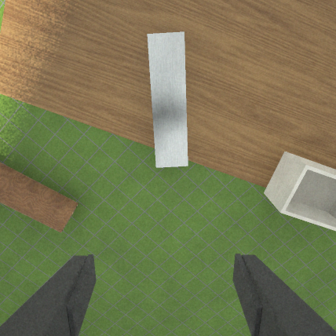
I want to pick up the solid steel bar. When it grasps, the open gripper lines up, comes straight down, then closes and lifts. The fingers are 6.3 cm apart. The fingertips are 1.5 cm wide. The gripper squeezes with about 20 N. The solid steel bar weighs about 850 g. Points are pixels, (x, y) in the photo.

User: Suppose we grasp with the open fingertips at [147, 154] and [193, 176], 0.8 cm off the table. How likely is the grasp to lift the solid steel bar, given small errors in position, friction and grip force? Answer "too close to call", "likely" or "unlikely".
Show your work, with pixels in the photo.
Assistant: Way in: clear.
The fingers overlap it by 1.2 cm from their tips.
They meet a corner or a slope.
That's too steep for friction to hold.
Answer: unlikely
